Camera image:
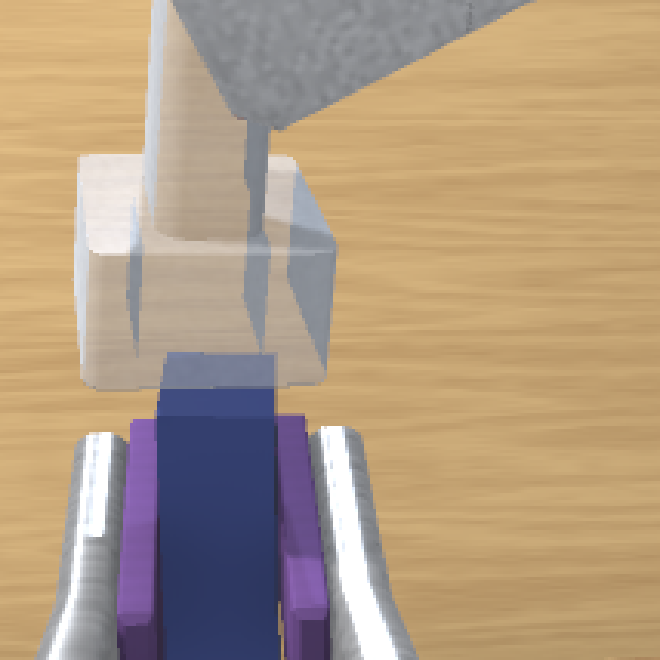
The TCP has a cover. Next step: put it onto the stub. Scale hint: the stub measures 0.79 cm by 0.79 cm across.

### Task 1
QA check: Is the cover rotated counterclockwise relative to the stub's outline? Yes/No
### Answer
Yes

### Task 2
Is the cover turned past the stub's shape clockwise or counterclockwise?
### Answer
counterclockwise

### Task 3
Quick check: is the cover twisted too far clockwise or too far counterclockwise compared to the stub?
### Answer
counterclockwise

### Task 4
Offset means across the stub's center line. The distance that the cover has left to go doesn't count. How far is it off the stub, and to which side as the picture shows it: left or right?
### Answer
1.6 mm to the left

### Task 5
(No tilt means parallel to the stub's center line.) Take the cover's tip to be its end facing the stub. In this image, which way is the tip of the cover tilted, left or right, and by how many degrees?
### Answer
Left, 5 degrees

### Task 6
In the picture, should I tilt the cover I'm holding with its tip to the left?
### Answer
No

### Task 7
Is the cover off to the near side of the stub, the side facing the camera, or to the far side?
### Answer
far
